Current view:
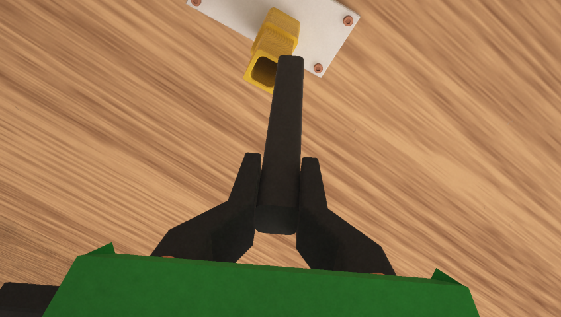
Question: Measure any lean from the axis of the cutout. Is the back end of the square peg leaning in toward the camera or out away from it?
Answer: away
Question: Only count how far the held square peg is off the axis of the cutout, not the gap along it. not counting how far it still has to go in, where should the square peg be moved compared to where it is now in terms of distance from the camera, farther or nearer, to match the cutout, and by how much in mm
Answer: farther, 9.6 mm
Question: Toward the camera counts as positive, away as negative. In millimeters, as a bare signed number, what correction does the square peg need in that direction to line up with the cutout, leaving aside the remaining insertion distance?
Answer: -9.6
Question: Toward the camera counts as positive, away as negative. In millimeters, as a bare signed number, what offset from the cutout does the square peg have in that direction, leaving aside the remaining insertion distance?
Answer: 9.6
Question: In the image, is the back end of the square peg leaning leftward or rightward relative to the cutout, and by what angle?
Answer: Rightward, 2°
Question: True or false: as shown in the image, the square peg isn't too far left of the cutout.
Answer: True
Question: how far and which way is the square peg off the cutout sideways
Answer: 10.5 mm right
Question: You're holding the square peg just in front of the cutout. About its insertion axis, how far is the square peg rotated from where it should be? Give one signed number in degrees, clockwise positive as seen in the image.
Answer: -24°
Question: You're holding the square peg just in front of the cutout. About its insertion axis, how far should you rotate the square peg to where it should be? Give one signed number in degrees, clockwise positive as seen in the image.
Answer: +24°
